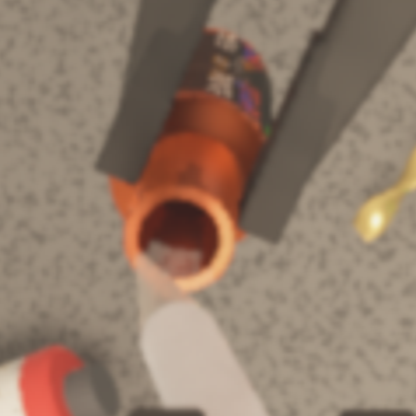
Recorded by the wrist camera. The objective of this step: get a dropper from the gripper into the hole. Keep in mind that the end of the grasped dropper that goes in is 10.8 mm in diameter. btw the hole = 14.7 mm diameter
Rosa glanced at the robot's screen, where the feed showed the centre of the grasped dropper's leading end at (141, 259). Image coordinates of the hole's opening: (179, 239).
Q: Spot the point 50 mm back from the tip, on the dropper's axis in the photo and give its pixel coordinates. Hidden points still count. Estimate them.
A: (193, 367)
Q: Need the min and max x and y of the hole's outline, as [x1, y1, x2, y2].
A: [136, 198, 221, 279]
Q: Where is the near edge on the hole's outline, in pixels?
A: (188, 199)
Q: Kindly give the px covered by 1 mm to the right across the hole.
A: 5.8
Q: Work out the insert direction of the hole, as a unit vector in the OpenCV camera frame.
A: [0.04, -0.27, 0.96]
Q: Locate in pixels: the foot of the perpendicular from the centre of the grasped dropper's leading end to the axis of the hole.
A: (178, 239)
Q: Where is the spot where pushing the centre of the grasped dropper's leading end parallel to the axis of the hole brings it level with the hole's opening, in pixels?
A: (141, 258)
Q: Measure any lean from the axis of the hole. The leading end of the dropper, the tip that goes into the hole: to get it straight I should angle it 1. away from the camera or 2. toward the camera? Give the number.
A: 2
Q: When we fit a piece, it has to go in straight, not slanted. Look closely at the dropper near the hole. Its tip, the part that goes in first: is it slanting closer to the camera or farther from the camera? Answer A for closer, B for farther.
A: B
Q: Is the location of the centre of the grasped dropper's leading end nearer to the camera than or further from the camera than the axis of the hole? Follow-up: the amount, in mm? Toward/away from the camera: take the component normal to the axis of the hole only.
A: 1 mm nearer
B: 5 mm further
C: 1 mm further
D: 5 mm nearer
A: B
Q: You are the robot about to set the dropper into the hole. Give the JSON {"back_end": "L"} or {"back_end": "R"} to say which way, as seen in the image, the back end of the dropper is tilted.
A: {"back_end": "R"}
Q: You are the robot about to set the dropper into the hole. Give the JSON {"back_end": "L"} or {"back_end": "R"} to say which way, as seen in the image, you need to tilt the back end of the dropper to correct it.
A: {"back_end": "L"}
